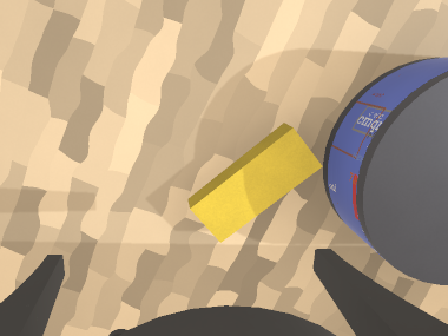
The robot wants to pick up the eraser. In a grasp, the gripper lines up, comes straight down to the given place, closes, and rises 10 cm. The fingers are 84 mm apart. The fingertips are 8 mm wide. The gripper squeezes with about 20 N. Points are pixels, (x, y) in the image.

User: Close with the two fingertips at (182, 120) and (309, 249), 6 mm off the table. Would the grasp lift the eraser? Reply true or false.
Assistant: true
